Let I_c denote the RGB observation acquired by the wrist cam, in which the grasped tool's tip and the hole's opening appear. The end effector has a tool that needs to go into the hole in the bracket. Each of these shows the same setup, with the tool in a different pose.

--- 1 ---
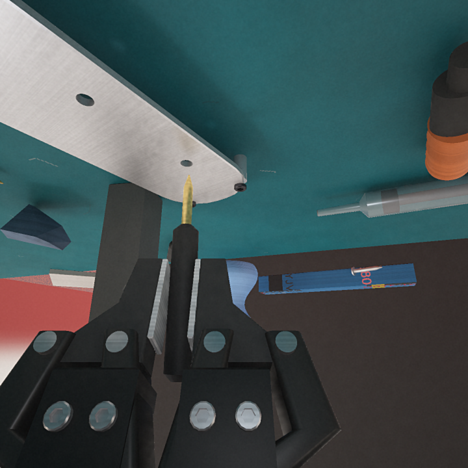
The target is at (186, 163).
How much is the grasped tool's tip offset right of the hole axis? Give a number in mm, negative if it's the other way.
1.0

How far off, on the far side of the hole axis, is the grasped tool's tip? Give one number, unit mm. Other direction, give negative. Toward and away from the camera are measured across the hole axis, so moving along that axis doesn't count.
0.4

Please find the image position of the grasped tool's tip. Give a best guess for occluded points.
(189, 175)

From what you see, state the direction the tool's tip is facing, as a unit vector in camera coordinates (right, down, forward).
[0.00, -0.95, 0.32]

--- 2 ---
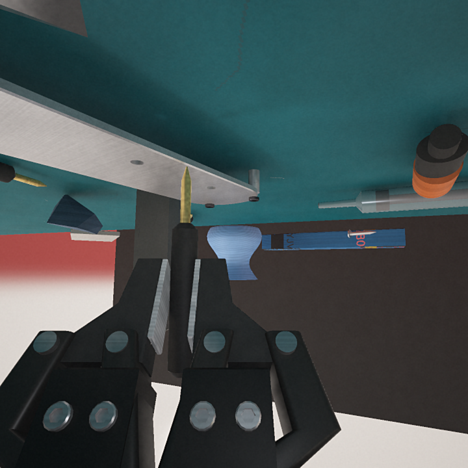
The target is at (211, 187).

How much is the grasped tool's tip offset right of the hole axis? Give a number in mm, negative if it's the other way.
-8.2

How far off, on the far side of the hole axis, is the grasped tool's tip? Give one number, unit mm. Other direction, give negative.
-25.2

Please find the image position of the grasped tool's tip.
(186, 166)

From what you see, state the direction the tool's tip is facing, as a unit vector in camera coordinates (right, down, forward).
[0.01, -0.99, 0.11]

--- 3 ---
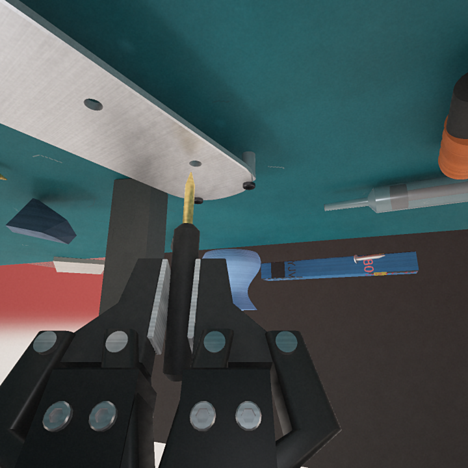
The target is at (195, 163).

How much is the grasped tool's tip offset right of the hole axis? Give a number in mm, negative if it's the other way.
-1.3

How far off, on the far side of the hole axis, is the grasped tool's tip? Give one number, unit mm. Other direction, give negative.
0.3

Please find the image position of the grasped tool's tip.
(191, 172)

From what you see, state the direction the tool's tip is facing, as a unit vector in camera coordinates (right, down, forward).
[0.02, -0.97, 0.26]

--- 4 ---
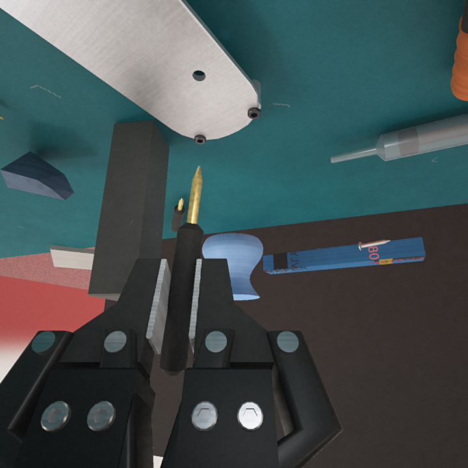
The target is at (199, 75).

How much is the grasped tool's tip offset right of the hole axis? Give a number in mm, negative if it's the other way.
1.3

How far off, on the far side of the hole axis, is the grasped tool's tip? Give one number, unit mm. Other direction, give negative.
6.2

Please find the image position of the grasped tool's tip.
(199, 165)

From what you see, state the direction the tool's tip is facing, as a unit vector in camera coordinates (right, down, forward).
[0.12, -0.99, 0.07]
